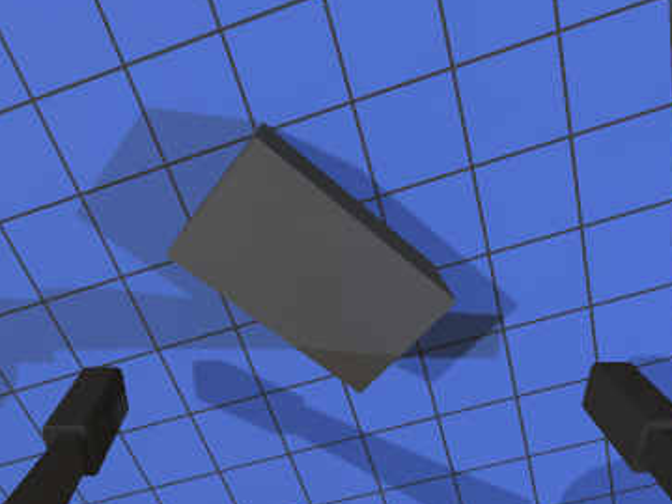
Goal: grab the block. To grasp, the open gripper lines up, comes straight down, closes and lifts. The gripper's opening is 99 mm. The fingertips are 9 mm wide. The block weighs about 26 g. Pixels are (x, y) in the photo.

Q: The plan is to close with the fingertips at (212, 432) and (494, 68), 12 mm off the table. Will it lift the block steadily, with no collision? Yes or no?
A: Yes
